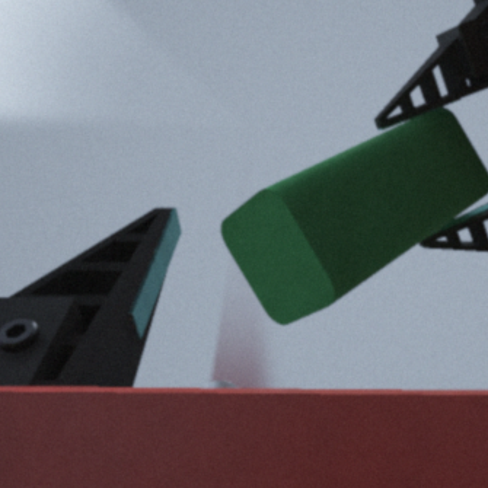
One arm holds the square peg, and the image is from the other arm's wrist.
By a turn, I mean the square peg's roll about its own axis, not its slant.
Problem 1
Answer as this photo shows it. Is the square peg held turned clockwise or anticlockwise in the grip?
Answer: anticlockwise
